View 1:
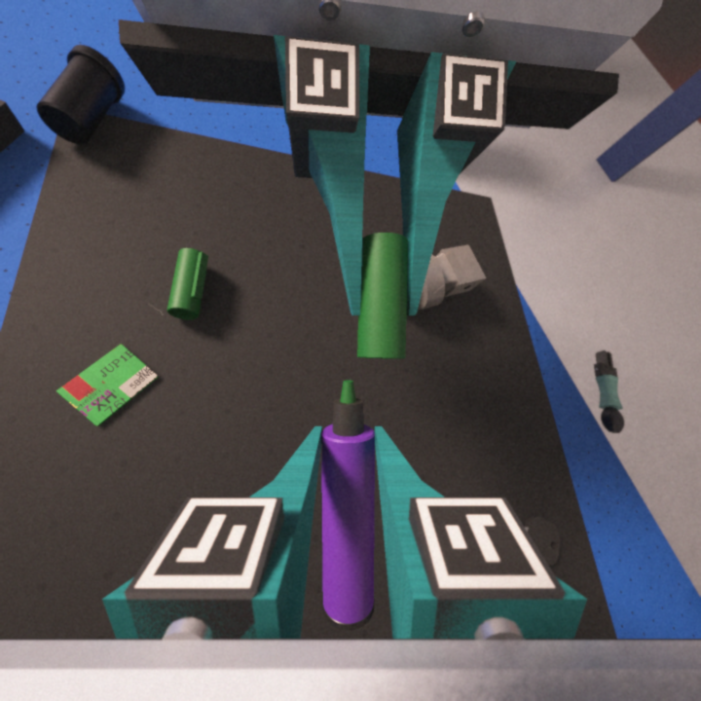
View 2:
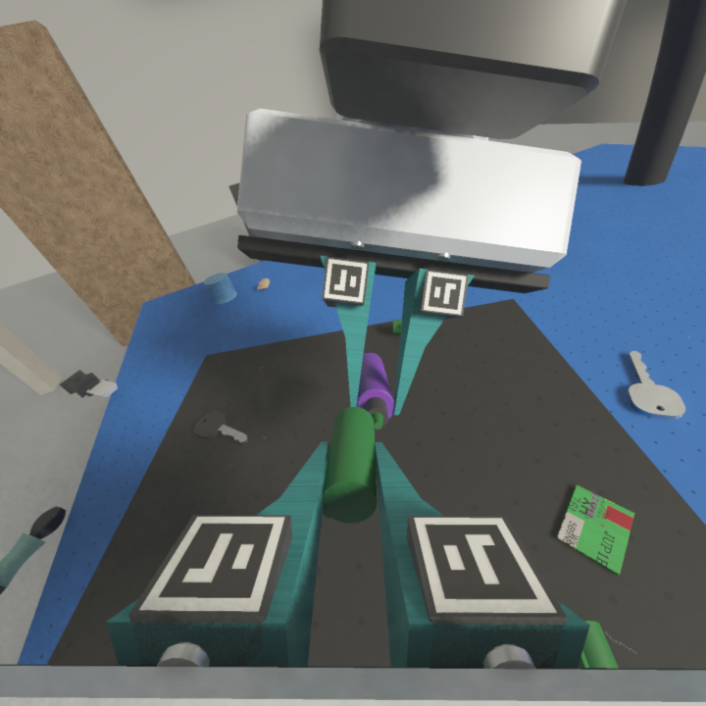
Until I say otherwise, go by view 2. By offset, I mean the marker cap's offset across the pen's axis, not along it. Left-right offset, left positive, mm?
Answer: 9 mm
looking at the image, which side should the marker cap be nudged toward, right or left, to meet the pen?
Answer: right
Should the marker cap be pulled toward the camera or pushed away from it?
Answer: pushed
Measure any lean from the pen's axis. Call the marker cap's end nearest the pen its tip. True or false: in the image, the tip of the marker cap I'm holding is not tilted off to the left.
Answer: True
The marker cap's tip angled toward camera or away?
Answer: toward
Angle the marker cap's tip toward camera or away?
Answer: away
